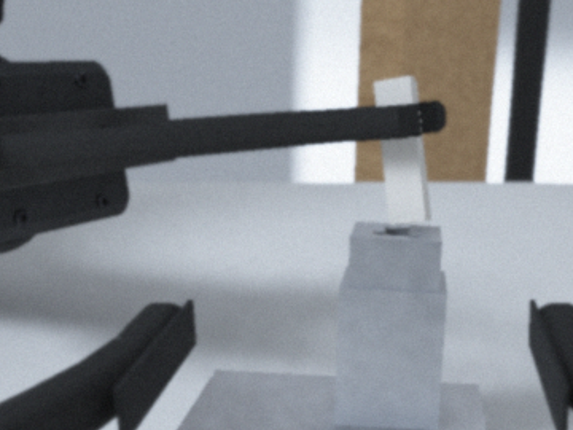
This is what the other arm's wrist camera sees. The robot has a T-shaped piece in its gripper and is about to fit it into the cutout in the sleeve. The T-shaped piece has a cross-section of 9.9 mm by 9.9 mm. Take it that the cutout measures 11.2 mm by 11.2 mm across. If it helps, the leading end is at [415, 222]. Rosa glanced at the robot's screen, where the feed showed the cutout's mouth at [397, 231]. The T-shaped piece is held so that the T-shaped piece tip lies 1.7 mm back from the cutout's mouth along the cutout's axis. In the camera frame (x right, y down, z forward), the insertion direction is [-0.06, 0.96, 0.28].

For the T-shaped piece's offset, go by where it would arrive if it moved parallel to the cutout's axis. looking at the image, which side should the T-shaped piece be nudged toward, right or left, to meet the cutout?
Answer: left
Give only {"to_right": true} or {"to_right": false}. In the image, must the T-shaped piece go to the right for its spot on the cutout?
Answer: {"to_right": false}
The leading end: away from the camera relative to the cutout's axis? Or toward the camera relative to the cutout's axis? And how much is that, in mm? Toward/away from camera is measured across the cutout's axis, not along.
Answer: Can't tell exactly from this view: somewhere between 1 mm away and 11 mm away. A closer look or another angle would help.
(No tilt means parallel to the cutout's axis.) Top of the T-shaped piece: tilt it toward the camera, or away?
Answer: Toward
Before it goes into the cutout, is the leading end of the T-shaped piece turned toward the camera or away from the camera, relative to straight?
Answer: toward
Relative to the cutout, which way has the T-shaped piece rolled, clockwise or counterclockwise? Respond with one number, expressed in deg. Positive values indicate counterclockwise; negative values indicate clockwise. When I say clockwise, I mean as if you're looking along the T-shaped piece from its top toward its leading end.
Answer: -24
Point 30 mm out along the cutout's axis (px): [403, 109]
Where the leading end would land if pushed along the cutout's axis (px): [415, 229]
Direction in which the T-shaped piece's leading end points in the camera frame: [0.11, 0.99, 0.13]
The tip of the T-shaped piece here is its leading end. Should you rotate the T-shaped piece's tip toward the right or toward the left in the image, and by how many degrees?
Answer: Toward the left, 10°
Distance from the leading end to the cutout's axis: 7 mm
